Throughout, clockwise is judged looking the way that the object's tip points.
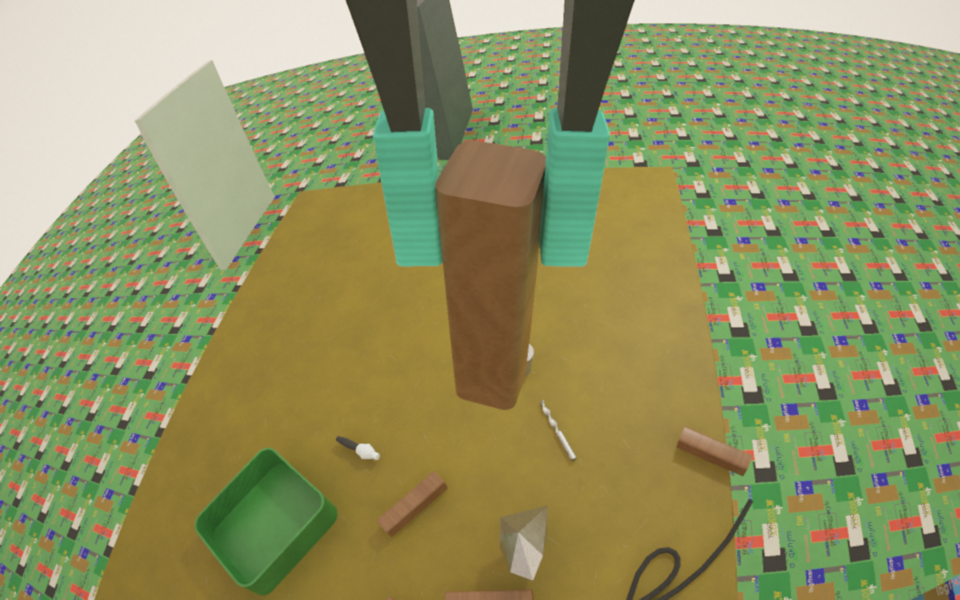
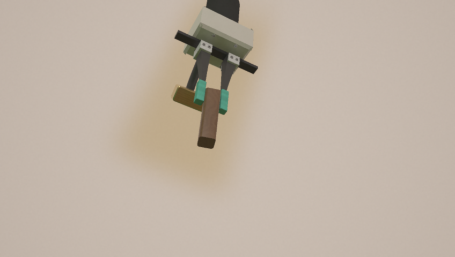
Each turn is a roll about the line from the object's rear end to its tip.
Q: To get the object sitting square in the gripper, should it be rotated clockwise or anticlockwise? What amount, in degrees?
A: Anticlockwise, 16 degrees
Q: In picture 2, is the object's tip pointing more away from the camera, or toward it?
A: Toward
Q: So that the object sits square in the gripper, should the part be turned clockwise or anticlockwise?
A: Anticlockwise
